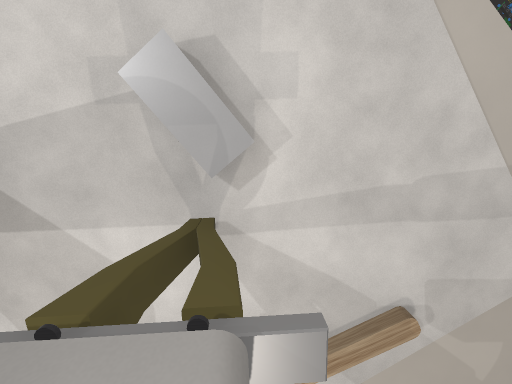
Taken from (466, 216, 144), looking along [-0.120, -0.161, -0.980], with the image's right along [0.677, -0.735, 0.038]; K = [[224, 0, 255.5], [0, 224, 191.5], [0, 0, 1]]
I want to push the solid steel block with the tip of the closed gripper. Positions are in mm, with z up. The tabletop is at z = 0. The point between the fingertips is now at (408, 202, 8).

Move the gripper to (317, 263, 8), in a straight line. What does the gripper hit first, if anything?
Nothing
